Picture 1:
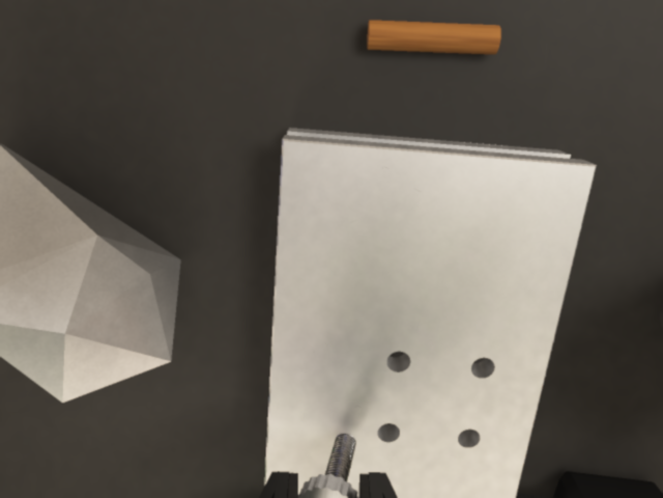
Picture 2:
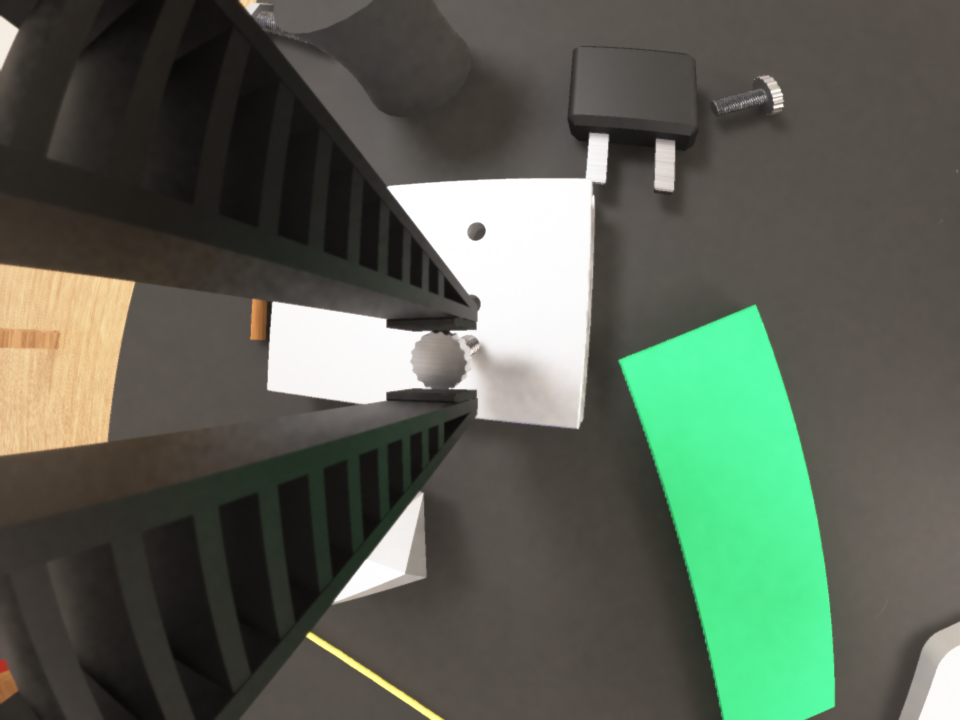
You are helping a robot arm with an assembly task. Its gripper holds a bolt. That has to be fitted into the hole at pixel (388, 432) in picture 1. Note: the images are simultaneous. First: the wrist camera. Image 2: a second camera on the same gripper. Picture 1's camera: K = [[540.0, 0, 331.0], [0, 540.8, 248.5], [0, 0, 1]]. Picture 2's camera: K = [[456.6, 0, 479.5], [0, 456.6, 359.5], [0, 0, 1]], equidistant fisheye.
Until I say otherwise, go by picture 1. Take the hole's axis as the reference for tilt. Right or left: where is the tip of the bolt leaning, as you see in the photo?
right
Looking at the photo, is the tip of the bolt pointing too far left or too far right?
It's pointing too far right.
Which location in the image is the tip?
(345, 441)
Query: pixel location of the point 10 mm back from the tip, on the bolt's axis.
(339, 466)
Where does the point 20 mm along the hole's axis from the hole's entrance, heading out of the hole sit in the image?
(396, 487)
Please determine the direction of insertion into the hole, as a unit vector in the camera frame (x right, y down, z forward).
[0.00, -0.33, 0.95]
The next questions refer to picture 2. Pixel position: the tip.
(469, 344)
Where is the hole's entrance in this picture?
(471, 304)
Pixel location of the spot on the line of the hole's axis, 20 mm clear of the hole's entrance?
(447, 295)
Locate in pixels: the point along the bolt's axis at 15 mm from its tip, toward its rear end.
(452, 353)
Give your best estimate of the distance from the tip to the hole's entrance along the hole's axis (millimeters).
3
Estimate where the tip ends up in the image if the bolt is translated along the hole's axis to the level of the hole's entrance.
(472, 344)
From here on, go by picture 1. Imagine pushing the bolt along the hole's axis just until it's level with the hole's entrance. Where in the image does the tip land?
(345, 434)
